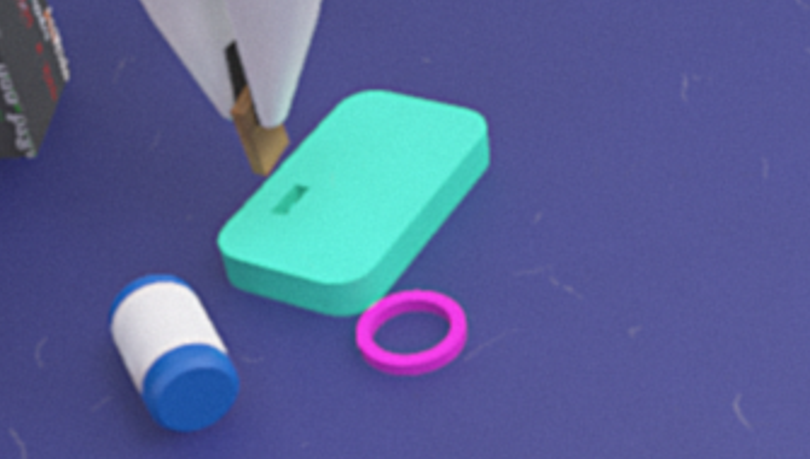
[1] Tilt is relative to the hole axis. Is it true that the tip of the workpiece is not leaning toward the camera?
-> Yes
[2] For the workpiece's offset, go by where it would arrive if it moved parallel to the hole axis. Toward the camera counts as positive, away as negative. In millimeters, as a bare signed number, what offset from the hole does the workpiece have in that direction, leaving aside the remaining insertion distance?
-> 4
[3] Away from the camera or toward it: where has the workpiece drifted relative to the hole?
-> Toward it
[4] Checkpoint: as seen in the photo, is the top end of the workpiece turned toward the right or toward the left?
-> left
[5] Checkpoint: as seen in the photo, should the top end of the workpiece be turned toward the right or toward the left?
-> right
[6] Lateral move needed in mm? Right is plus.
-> 3 mm
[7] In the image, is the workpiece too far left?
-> Yes
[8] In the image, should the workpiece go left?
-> No
